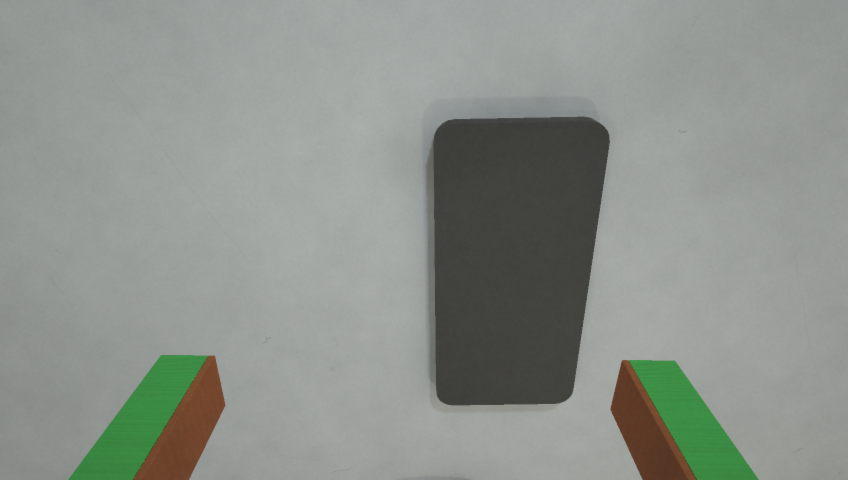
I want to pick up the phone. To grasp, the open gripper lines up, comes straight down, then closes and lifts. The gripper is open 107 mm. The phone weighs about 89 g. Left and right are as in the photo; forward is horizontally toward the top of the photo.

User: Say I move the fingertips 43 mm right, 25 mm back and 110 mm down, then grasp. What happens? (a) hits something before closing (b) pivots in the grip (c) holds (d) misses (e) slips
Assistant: c

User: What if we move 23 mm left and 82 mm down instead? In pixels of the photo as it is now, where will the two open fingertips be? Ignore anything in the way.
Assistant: (239, 246) and (493, 249)
